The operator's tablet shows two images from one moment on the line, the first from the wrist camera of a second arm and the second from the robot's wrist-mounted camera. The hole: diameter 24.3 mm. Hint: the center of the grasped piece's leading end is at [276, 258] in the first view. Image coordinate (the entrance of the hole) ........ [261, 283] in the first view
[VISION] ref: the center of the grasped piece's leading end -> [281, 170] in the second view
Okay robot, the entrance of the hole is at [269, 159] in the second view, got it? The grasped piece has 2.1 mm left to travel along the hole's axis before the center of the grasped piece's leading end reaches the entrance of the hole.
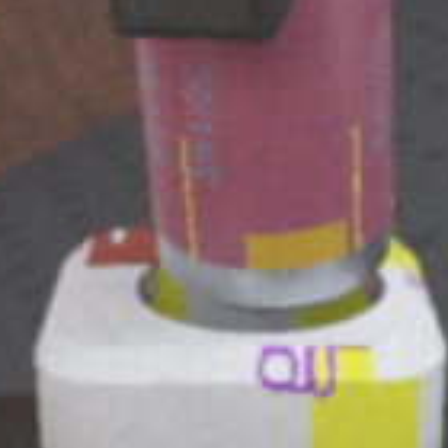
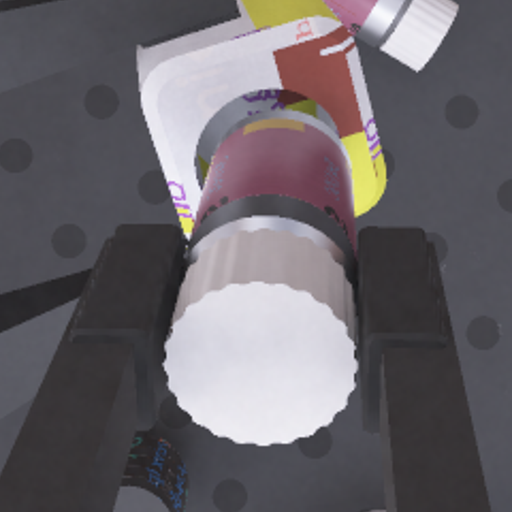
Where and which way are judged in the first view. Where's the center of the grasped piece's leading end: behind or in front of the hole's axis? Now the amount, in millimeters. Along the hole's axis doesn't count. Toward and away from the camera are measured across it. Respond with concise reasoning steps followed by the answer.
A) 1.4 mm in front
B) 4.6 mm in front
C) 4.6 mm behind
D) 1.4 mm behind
The first view: leading end at [276, 258], hole at [261, 283]
The second view: leading end at [281, 170], hole at [269, 159]
Let g be the gap along the axis, d the offset away from the first view's camera, and s the offset to the right in the first view
s ≈ 1.5 mm
In the first view it looks 2.5 mm out along the axis: 0.93 g + 0.37 d = 2.5
In the second view it looks 1.2 mm across the axis (right is positive): 0.99 d - 0.11 s = 1.2
Solving: g = 2.1 mm, d = 1.4 mm
Answer: D
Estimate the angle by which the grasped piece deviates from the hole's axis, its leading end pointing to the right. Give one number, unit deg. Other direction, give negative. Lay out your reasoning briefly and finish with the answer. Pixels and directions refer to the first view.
Leading end at [276, 258]
20 mm back along its center line: [265, 71]
If it were straight, that would be at [276, 56]
The difference has a component of 11.4 px to the left
At about 10.93 px/mm, that's 11.4 / 10.93 = 1.0 mm
Its rear end leans asin(1.0 / 20) = 3° that way, so its leading end points to the right
Answer: 3
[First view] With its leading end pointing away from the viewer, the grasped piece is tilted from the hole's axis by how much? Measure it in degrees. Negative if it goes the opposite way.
12
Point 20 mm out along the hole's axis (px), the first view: [260, 82]
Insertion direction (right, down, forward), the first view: [0.01, 0.95, 0.32]
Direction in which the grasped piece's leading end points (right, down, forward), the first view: [0.06, 0.86, 0.51]
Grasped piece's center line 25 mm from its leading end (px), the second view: [273, 246]
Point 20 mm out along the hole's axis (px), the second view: [291, 215]
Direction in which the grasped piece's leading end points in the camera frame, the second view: [0.03, -0.33, 0.94]
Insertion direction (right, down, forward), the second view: [-0.19, -0.33, 0.92]
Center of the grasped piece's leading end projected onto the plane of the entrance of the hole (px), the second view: [279, 164]
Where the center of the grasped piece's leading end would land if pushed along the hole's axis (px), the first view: [276, 278]
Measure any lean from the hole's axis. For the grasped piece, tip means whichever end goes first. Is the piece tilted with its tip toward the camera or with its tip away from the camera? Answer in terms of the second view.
It's tilted 4° with its tip away from the camera.
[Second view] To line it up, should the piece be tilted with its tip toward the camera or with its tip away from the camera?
Tilt it 4° with its tip toward the camera.
